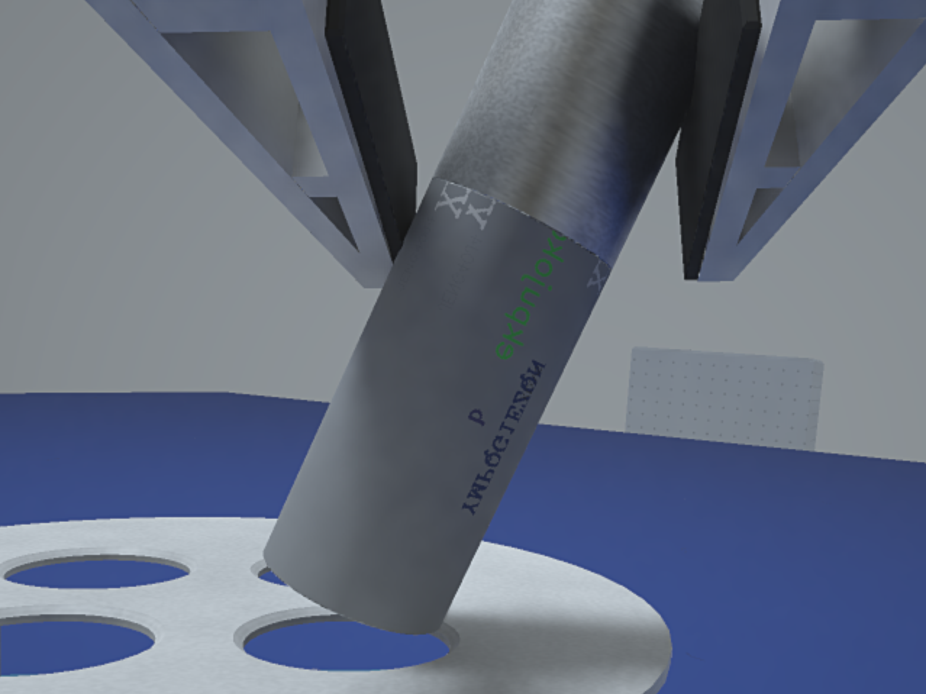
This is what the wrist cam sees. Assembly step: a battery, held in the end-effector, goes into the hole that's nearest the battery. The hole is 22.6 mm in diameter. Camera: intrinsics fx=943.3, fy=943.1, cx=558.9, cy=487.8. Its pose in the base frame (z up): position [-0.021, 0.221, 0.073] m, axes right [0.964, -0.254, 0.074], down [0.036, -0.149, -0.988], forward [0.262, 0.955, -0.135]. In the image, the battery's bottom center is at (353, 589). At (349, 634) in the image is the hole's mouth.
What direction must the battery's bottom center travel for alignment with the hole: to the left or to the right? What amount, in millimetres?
0 mm

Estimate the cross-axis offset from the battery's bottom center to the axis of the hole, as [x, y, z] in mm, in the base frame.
[-0.2, 0.1, 0.0]

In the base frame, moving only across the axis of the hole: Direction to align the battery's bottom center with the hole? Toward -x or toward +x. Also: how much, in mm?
0 mm

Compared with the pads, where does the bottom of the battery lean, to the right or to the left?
Left

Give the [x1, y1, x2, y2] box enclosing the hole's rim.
[243, 607, 450, 668]

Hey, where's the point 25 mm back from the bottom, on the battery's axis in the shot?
(448, 385)

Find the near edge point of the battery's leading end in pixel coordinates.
(349, 621)

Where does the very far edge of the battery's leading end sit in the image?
(356, 562)

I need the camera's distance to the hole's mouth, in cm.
10.9 cm

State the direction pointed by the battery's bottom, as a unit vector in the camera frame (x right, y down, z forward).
[-0.44, 0.89, 0.11]

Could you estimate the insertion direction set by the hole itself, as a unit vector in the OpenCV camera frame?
[-0.07, 0.99, 0.13]

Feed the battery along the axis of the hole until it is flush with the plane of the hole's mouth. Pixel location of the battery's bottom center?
(351, 635)
